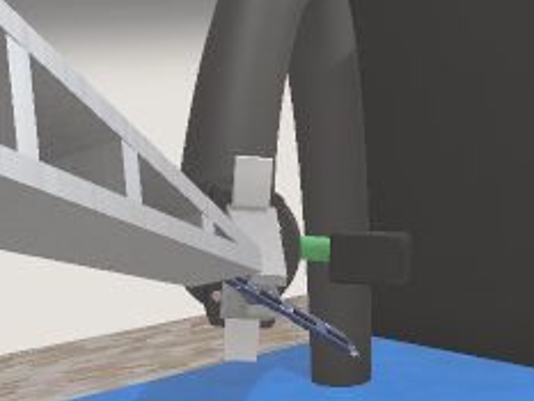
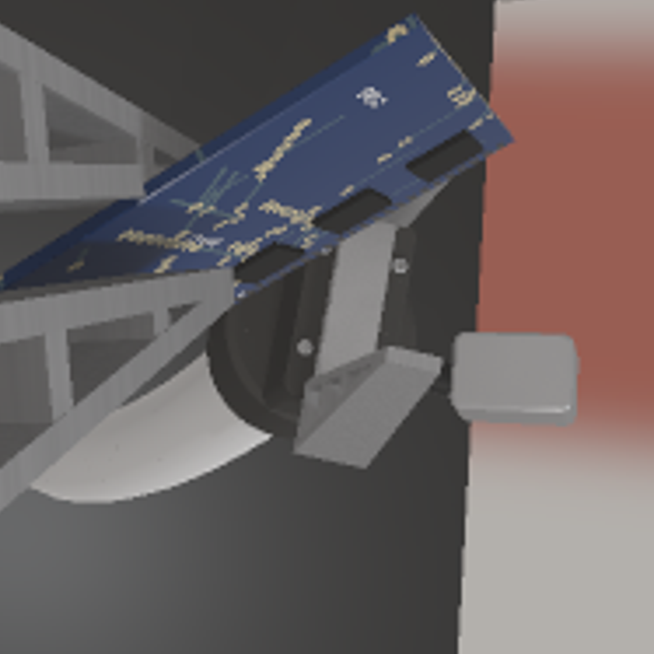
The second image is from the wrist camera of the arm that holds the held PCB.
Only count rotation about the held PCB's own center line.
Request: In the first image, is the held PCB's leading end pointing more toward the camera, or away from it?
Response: toward
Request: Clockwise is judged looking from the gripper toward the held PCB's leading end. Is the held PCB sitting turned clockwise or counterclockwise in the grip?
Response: counterclockwise
